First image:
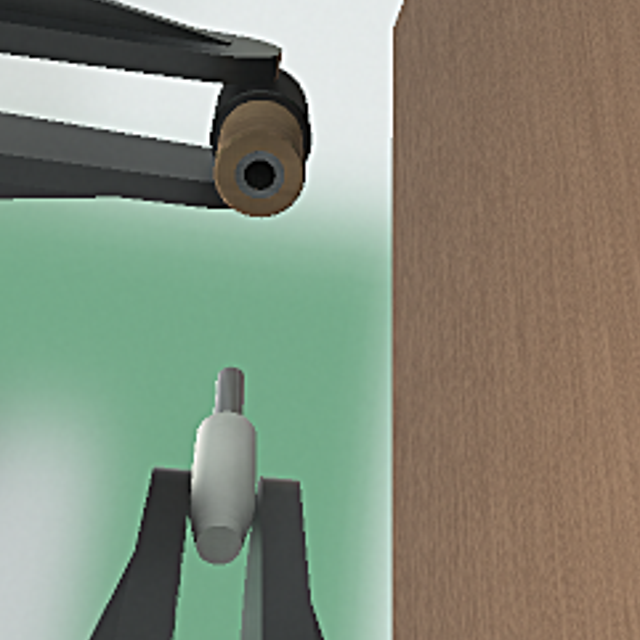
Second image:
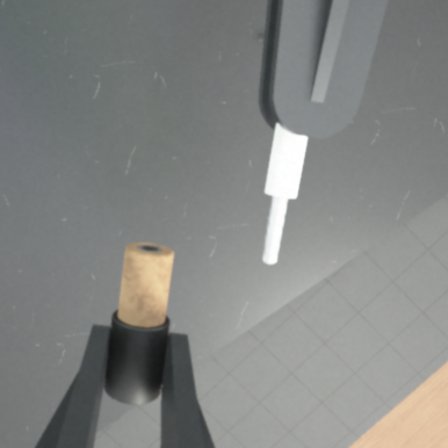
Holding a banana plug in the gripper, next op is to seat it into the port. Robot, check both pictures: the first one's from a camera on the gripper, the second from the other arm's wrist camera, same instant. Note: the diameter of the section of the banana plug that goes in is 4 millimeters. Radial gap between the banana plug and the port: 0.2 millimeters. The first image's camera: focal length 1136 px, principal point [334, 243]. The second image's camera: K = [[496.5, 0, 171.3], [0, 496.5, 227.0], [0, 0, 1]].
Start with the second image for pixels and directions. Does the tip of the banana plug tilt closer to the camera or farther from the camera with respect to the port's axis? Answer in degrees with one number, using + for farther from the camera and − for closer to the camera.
0.0
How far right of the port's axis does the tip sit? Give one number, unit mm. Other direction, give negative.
+31
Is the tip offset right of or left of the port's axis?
right
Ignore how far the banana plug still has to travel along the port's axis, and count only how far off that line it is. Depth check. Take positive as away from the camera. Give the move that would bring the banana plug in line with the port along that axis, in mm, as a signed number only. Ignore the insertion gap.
-4
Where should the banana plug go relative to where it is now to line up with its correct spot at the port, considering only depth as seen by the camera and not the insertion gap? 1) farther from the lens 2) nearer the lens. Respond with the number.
2
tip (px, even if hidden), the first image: [231, 377]
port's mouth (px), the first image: [259, 174]
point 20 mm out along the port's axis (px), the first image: [258, 220]
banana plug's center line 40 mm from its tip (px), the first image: [219, 534]
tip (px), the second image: [268, 262]
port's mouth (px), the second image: [149, 248]
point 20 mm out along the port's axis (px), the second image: [159, 172]
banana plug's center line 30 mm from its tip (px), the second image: [288, 147]
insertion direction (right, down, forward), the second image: [-0.13, 0.97, 0.21]
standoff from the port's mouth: 0 mm
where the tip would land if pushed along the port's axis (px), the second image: [268, 262]
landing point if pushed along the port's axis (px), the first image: [231, 376]
